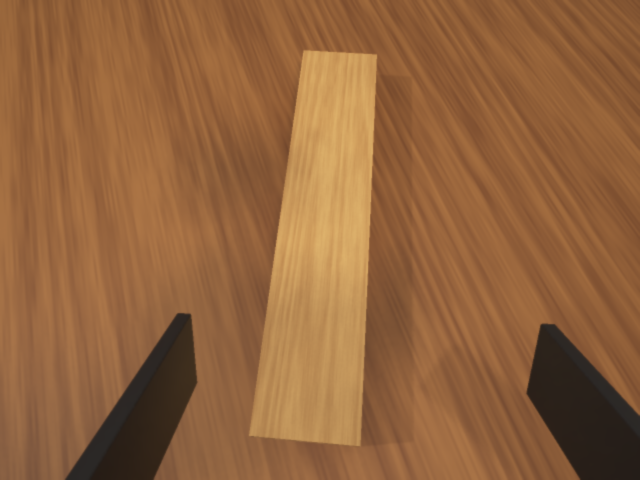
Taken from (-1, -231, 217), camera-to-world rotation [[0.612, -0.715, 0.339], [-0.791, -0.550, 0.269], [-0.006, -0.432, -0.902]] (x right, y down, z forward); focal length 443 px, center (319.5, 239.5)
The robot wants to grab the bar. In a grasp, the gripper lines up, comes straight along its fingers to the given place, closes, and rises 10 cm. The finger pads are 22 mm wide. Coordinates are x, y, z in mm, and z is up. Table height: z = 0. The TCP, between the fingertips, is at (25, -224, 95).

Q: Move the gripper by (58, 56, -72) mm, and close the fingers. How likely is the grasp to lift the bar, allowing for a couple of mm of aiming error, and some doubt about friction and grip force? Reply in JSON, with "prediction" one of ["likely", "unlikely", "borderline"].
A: {"prediction": "likely"}

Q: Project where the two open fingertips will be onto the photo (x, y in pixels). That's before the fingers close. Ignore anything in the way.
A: (235, 216) and (419, 221)

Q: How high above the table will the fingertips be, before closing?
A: 23 mm

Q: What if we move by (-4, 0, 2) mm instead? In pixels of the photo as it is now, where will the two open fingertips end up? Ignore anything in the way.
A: (182, 359) and (527, 369)

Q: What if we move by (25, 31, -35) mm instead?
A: (207, 266) and (446, 272)

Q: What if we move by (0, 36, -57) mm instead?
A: (169, 323) and (391, 330)

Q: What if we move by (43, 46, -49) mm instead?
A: (218, 228) and (430, 233)
